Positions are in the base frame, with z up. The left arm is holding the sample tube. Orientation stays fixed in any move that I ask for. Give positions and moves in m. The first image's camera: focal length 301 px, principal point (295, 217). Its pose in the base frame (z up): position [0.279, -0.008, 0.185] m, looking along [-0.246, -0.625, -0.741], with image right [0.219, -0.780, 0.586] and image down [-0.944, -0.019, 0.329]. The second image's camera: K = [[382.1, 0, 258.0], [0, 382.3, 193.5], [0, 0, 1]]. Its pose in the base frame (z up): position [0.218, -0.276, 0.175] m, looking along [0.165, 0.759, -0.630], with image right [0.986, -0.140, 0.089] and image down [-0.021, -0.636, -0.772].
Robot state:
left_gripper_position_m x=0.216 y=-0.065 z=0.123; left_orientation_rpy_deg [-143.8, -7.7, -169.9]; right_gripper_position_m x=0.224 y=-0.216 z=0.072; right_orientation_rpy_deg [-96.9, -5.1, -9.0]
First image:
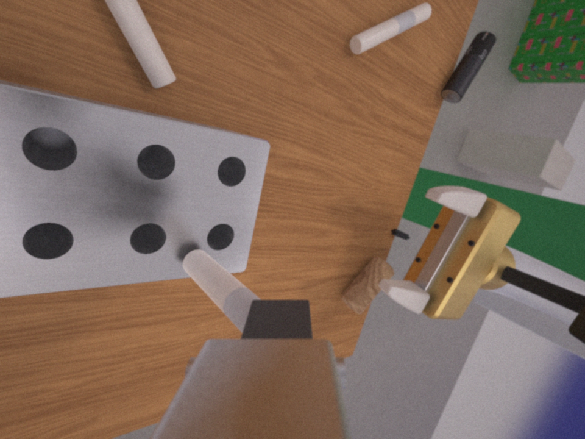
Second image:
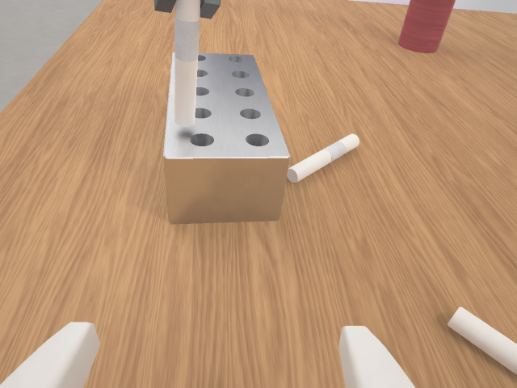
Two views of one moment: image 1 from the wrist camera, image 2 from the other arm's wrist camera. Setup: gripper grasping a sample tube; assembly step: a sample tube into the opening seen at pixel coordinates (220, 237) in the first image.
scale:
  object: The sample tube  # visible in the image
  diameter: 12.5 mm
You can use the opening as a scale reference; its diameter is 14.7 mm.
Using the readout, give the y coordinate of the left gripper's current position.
-0.065 m
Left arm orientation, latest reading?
[-143.8, -7.7, -169.9]
